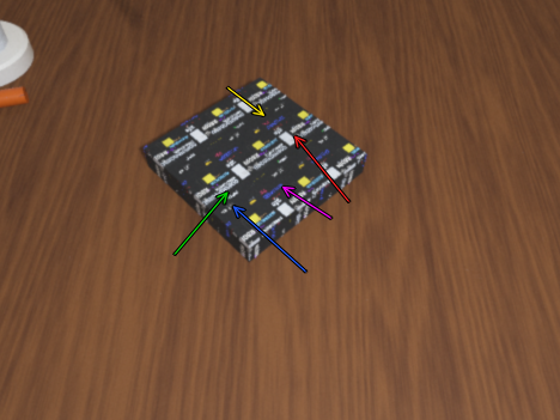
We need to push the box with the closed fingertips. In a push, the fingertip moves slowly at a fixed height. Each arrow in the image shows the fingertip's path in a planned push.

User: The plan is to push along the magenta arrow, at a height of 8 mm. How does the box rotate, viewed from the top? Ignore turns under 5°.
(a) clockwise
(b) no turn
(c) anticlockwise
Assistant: b
